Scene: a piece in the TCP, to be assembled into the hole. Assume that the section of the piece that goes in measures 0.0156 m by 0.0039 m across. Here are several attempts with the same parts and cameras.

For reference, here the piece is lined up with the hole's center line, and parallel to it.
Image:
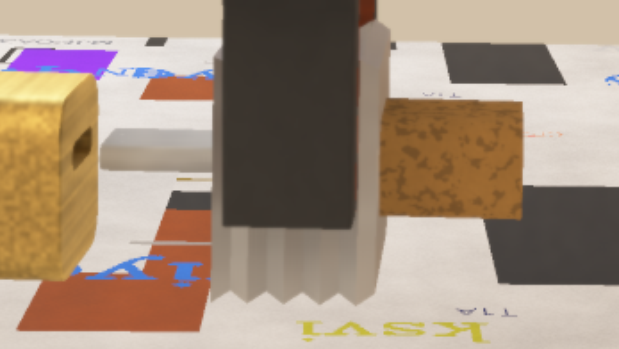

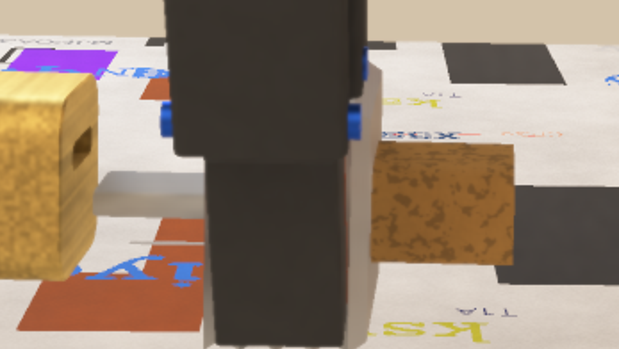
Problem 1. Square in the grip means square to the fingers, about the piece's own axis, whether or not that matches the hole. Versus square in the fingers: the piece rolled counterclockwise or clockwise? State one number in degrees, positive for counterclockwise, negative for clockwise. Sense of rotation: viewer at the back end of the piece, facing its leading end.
-17.8
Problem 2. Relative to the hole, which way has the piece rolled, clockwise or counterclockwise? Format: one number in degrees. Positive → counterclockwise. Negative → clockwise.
1.0
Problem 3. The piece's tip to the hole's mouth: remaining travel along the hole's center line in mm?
2.7 mm

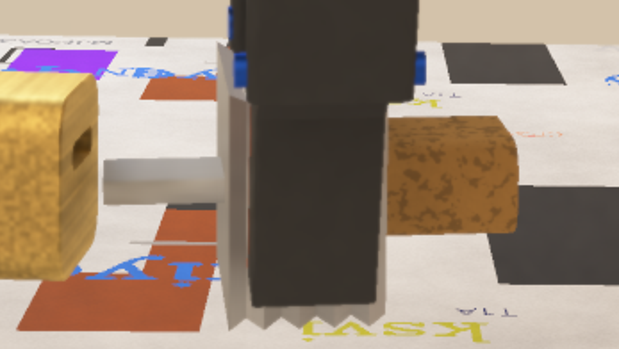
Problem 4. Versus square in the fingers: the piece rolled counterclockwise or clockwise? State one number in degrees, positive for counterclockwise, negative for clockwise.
-12.9
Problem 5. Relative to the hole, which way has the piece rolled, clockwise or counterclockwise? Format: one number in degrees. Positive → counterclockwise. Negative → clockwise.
2.2
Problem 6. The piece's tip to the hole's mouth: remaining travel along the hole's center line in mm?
2.3 mm

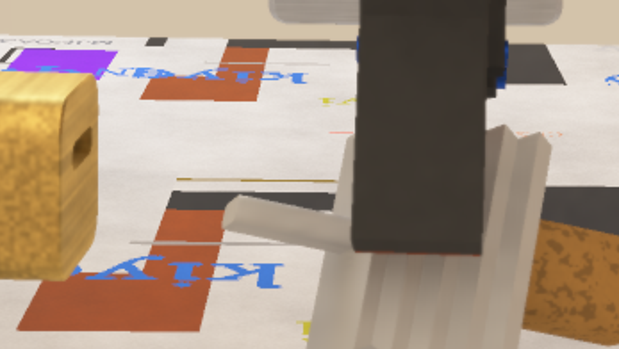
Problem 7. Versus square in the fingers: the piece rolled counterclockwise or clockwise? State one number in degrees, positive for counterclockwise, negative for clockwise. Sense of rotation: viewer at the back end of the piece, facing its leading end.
2.0
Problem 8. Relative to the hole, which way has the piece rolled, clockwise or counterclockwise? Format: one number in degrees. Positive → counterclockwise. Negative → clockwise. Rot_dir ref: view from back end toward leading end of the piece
-20.8
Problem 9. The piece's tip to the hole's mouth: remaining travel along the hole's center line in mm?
22.9 mm

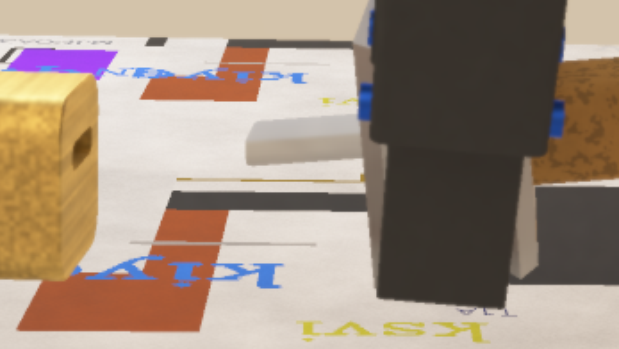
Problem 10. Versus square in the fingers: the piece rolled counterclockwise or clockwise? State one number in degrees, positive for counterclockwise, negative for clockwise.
-25.1
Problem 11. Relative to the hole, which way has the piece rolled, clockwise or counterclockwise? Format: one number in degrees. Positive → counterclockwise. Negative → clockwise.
1.9
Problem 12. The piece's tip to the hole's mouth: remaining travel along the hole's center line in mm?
25.0 mm

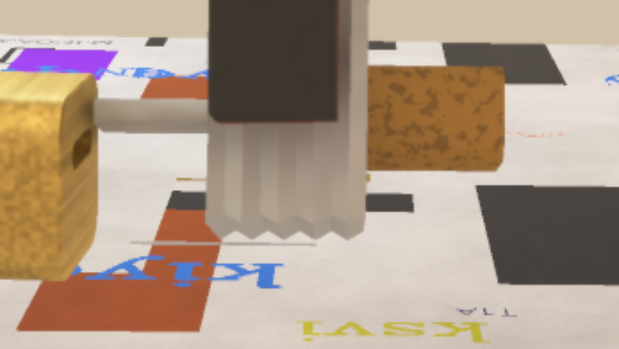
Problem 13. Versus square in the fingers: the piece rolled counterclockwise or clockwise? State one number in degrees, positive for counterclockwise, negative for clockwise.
2.0
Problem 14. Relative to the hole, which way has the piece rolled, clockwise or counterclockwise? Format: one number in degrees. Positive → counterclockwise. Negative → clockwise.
-17.7
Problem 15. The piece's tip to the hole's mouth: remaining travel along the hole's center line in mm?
0.6 mm

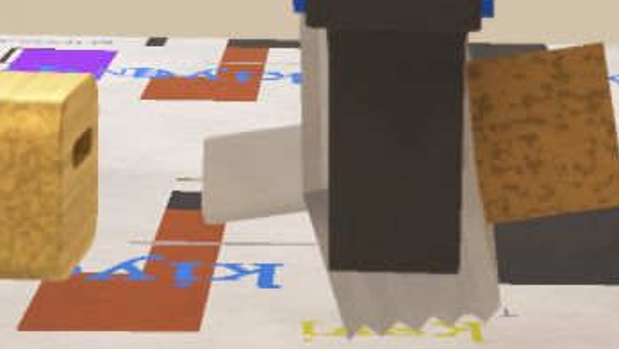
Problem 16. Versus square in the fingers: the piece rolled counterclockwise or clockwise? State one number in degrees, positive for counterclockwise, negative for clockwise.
29.3
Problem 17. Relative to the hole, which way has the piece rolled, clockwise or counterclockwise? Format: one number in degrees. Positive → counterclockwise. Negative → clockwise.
38.2
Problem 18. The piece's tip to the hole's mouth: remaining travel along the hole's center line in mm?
18.1 mm

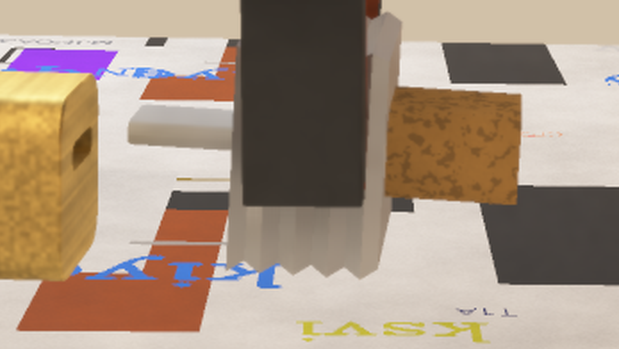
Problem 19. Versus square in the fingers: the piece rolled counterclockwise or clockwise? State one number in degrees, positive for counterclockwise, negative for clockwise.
0.0
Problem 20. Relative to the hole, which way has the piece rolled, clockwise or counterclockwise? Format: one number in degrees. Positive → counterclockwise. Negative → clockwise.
1.2
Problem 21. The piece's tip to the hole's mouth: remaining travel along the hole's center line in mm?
3.9 mm
